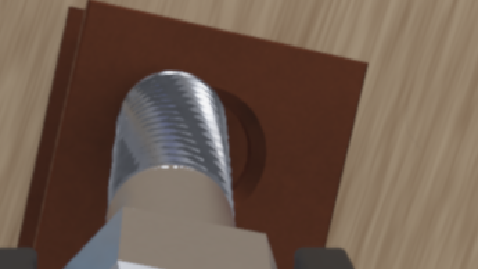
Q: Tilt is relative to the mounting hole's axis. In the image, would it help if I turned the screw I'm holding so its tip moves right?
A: No
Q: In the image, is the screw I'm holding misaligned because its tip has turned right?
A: Yes
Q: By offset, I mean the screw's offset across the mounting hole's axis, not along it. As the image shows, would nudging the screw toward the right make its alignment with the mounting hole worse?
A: No
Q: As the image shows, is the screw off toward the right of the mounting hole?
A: No
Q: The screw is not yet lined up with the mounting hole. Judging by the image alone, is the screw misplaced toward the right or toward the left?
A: Toward the left
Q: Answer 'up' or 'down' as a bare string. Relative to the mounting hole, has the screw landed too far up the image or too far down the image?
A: up
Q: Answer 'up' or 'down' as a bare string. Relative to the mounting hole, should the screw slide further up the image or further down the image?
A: down
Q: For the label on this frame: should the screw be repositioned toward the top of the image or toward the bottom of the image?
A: Bottom
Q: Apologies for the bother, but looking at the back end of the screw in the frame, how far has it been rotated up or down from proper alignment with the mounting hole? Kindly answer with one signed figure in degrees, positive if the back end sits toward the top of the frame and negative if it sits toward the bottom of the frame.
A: -15°
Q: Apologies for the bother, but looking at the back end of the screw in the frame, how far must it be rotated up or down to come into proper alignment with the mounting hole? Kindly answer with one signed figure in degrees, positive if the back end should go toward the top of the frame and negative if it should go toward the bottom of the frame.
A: +15°
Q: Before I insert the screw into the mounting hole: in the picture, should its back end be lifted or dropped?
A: Lifted
